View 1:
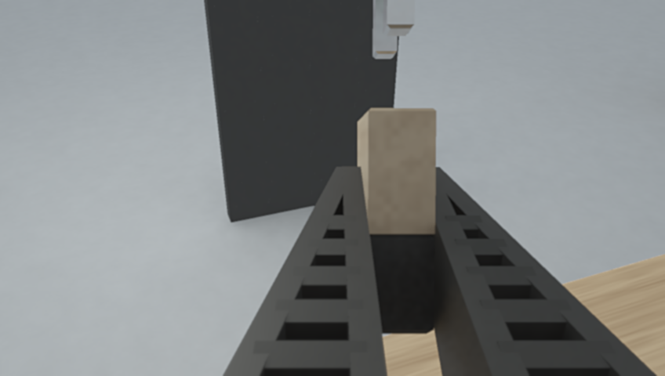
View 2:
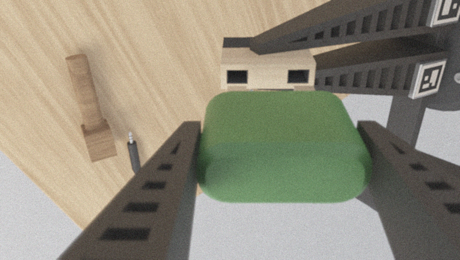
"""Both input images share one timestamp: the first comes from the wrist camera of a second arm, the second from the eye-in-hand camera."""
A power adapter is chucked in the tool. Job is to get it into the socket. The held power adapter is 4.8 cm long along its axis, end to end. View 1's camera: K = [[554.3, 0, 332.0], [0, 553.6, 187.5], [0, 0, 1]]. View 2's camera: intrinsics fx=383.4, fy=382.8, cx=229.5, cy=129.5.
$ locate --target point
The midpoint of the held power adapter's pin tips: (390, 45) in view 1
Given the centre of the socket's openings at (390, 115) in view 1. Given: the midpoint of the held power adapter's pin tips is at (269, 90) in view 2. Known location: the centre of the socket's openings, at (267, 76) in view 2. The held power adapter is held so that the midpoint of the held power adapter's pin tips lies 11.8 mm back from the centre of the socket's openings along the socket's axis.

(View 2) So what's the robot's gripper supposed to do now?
It's lined up and straight, so push it straight in.
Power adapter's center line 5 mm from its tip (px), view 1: (390, 16)
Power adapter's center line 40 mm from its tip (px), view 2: (280, 159)
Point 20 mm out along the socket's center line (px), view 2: (271, 101)
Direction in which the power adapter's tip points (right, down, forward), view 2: [0.02, -0.51, 0.86]
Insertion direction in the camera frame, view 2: [0.02, -0.51, 0.86]
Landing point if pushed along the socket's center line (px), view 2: (267, 76)
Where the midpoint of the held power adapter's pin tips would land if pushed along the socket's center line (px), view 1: (390, 115)
